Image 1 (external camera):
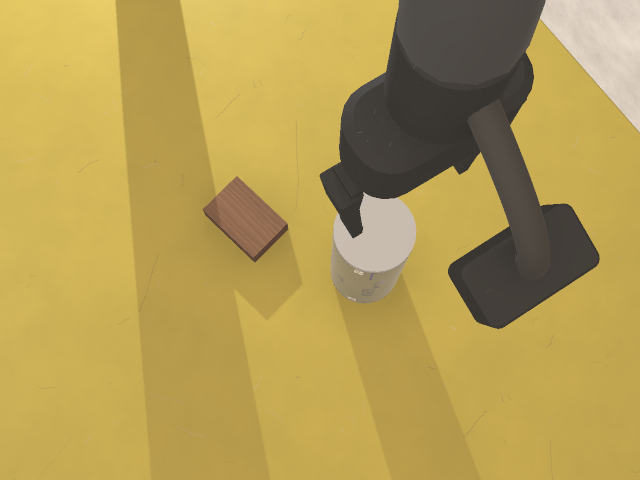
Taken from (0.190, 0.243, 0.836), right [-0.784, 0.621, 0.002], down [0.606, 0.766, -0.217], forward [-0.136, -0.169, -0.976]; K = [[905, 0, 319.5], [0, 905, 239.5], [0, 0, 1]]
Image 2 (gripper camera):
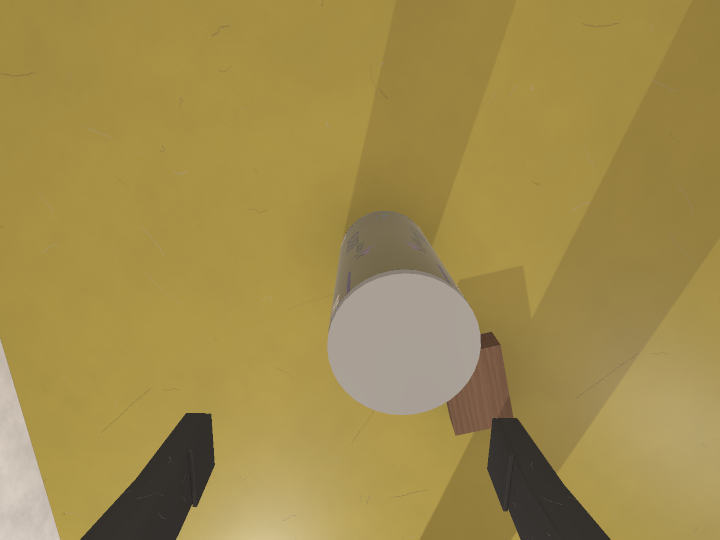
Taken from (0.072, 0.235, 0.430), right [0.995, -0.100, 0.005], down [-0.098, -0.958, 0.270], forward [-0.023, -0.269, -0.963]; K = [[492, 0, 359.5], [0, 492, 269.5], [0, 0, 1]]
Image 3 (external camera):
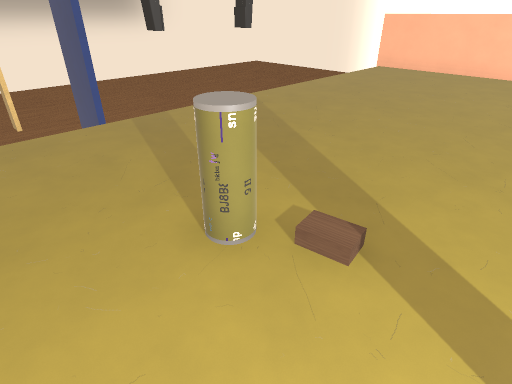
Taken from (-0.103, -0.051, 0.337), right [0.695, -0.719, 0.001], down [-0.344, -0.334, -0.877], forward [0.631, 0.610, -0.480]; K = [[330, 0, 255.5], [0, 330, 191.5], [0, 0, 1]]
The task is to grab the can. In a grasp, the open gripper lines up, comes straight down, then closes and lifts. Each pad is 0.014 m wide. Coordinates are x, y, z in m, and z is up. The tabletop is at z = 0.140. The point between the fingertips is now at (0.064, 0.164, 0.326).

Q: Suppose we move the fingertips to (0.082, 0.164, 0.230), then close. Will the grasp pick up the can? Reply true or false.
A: true

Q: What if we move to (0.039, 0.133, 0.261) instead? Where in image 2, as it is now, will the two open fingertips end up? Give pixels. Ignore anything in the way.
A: (212, 410) and (385, 413)

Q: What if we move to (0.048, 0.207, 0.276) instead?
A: (185, 228) and (396, 232)

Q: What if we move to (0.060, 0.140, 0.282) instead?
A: (251, 420) and (446, 423)

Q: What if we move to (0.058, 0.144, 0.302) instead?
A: (228, 450) and (450, 453)
